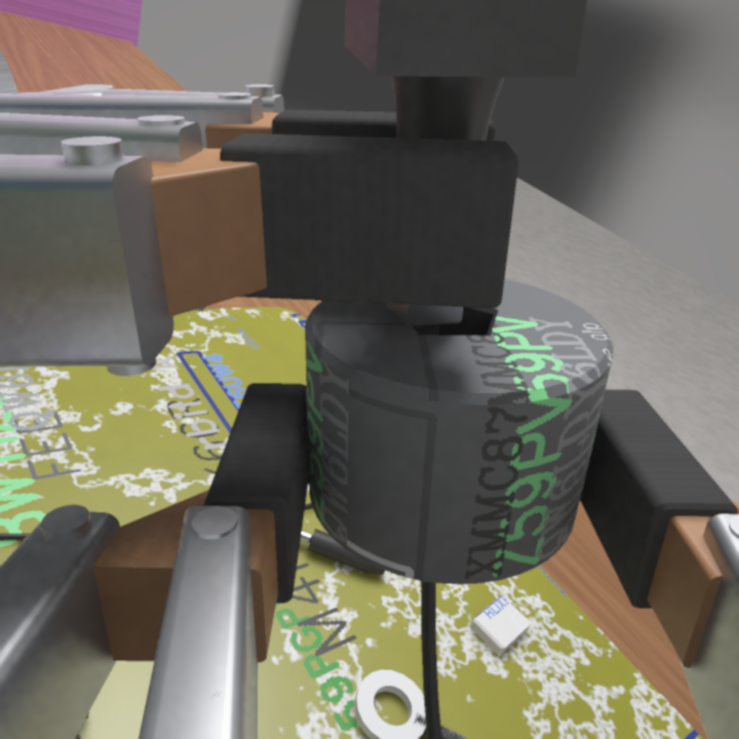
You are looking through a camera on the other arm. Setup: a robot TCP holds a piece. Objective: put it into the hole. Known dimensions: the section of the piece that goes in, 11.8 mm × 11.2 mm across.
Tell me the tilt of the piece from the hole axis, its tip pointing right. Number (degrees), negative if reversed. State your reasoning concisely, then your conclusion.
Tip at [425, 307]
30 mm back along its center line: [446, 69]
If it were straight, that would be at [442, 67]
The difference has a component of 4.6 px right
At about 8.82 px/mm, that's 4.6 / 8.82 = 0.5 mm
Its rear end leans asin(0.5 / 30) = 1° that way, so its tip points left
=> -1
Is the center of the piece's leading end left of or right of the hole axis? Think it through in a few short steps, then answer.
Tip at [425, 307], hole at [448, 315]
Gap along the axis ≈ 1.5 mm
Pushed straight in, it lands at [424, 317]
Its miss has a component of 23.7 px left
Scale that way ≈ 7.19 px/mm
Offset = 23.7 / 7.19 = 3.3 mm
=> left
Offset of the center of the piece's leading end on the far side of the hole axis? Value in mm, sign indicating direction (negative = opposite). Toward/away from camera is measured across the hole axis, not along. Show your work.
Tip at [425, 307], hole at [448, 315]
Gap along the axis ≈ 1.5 mm
Pushed straight in, it lands at [424, 317]
Its miss has a component of 3.4 px towards the camera
Scale that way ≈ 2.82 px/mm
Offset = 3.4 / 2.82 = 1.2 mm
=> -1.2
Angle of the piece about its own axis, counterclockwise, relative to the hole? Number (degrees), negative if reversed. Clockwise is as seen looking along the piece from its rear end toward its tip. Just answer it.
8
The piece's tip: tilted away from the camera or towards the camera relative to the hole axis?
away
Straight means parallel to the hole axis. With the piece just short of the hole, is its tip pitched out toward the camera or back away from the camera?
Back away from the camera
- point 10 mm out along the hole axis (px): [454, 246]
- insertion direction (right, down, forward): [-0.03, 0.88, 0.47]
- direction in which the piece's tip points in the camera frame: [-0.03, 0.83, 0.55]
